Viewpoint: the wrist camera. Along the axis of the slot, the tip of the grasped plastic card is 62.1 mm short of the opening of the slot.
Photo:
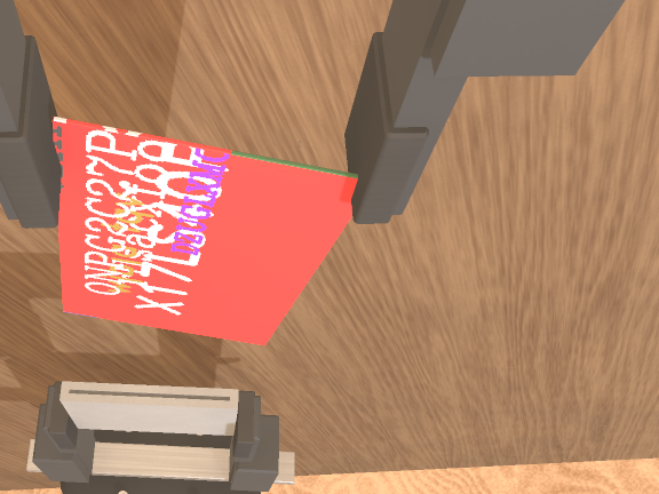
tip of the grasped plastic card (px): (165, 327)
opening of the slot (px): (149, 395)
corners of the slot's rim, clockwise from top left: (72, 389), (227, 396), (227, 400), (71, 393)
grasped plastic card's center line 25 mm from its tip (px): (176, 291)
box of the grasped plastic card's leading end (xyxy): [68, 310, 260, 345]
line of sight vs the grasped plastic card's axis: 21°
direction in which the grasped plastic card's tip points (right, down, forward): [-0.15, 0.38, 0.91]
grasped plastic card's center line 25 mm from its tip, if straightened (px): (160, 290)
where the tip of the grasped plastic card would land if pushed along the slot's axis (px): (174, 392)

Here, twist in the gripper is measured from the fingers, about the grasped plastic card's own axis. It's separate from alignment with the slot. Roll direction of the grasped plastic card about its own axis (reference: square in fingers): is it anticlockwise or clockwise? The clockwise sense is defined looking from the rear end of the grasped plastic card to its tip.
clockwise

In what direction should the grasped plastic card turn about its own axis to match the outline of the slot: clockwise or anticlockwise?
anticlockwise

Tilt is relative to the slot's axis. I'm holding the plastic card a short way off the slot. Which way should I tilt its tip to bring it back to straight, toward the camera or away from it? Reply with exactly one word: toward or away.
toward

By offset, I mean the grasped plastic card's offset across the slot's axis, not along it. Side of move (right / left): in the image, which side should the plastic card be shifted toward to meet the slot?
Left

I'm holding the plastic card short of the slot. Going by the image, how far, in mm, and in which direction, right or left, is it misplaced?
8.3 mm, right

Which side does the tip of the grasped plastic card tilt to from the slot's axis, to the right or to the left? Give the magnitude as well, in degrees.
8° left
